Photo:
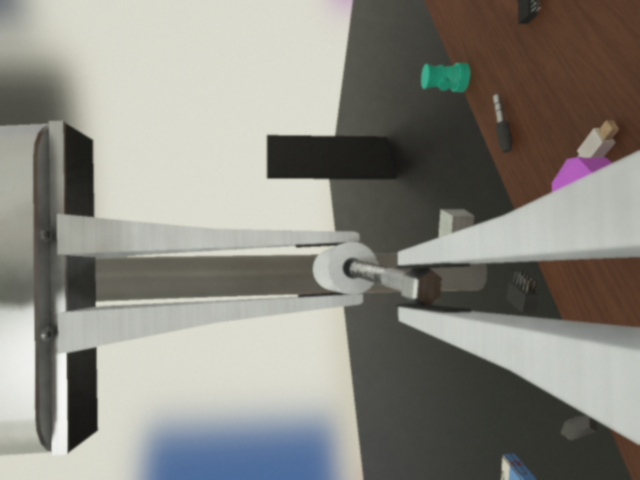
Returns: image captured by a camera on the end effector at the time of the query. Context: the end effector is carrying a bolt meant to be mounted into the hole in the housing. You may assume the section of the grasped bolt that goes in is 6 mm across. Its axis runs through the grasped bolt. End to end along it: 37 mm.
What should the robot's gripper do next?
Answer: Swing the bolt's tail end 19° to the left and 9° toward the top of the picture, pivoting on its leading end. Move the bolt 1.2 mm to the left. Then guide it straight in.
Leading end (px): (357, 268)
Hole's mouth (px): (353, 268)
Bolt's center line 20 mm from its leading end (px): (392, 278)
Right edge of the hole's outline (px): (363, 268)
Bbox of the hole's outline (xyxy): [342, 257, 363, 278]
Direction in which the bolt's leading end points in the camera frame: [-0.45, -0.09, 0.89]
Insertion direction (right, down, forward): [-0.13, 0.07, 0.99]
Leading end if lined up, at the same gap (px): (353, 268)
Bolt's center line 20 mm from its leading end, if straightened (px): (371, 267)
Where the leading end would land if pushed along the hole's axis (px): (356, 268)
